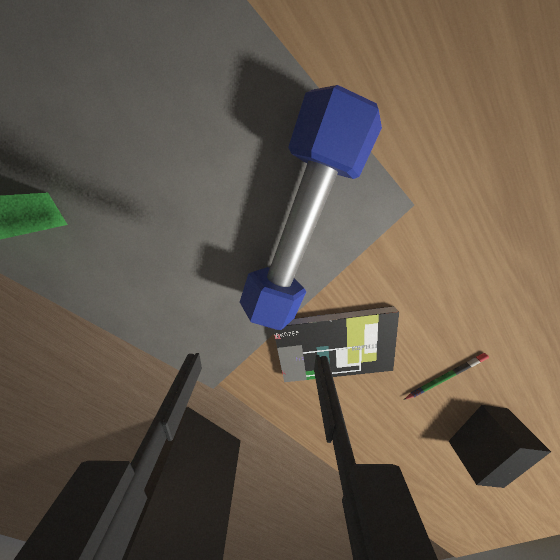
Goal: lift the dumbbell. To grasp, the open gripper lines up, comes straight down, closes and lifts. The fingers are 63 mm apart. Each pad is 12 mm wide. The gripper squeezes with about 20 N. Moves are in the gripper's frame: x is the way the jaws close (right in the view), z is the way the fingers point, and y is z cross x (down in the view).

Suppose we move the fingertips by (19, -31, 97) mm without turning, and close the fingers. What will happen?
It swings in the fingers, since they grip too far from its center of mass.

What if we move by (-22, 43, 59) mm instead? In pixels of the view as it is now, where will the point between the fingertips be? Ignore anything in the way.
(240, 345)

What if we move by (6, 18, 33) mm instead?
(270, 345)

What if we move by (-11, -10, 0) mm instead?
(236, 347)

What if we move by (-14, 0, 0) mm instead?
(232, 360)

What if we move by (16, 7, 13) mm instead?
(285, 353)

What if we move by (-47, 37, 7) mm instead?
(188, 394)

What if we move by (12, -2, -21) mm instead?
(280, 392)

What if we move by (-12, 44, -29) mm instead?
(231, 466)
